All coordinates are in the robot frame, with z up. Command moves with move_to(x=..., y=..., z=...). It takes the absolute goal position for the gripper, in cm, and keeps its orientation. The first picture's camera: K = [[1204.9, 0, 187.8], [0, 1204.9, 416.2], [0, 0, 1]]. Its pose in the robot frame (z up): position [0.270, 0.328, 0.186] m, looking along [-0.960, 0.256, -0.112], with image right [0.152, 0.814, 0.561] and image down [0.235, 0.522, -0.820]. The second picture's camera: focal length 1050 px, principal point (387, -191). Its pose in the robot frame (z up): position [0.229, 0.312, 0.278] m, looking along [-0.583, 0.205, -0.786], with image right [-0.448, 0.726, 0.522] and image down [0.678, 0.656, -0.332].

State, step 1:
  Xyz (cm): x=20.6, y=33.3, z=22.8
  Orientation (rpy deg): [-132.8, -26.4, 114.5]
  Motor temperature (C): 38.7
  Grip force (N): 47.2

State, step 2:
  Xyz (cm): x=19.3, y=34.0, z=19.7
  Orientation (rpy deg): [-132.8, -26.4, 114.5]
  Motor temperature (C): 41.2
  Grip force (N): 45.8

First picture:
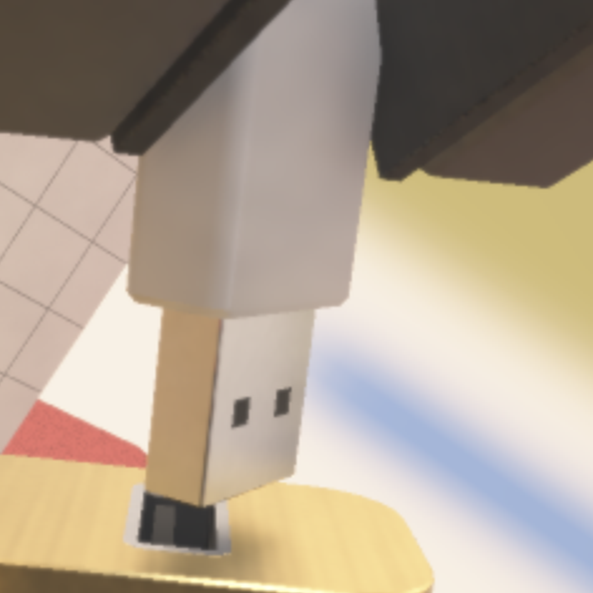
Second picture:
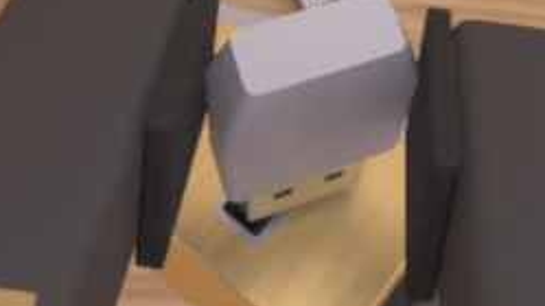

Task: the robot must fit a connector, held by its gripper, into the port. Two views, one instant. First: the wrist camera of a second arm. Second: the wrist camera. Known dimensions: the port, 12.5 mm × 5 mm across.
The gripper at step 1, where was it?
x=20.6, y=33.3, z=22.8
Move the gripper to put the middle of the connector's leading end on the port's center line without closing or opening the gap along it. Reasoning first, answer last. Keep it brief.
Now at x=19.3, y=34.0, z=19.7
Move by x=0.0, y=-0.2, z=-0.1
x: 19.3 + 0.0 = 19.3
y: 34.0 - 0.2 = 33.8
z: 19.7 - 0.1 = 19.6
Answer: move_to(x=19.3, y=33.8, z=19.6)
